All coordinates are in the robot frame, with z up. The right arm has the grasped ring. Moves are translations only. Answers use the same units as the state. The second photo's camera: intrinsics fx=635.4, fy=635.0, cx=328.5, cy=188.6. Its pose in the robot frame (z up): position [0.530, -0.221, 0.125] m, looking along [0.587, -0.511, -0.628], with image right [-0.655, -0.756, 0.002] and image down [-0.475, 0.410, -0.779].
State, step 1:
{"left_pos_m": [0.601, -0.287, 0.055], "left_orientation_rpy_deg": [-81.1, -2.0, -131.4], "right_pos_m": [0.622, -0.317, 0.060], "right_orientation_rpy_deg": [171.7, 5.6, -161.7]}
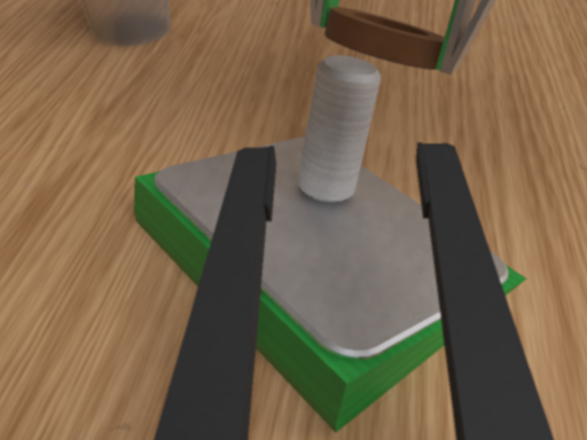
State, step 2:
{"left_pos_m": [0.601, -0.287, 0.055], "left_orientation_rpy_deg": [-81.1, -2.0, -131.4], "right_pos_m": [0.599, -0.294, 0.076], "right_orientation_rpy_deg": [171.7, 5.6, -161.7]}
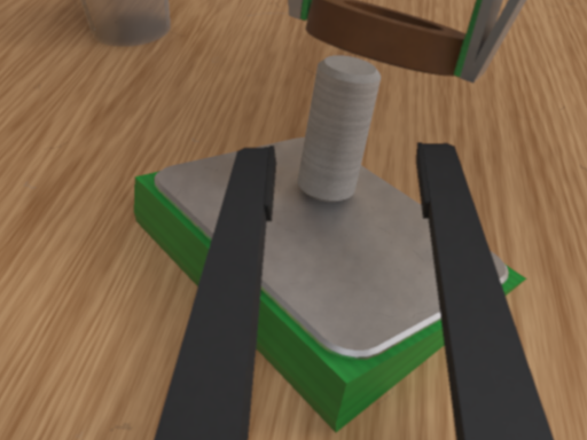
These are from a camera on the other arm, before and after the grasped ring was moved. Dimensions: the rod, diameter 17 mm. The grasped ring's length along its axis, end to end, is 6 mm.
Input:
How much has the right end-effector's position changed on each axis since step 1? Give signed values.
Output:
[-0.023, 0.023, 0.016]
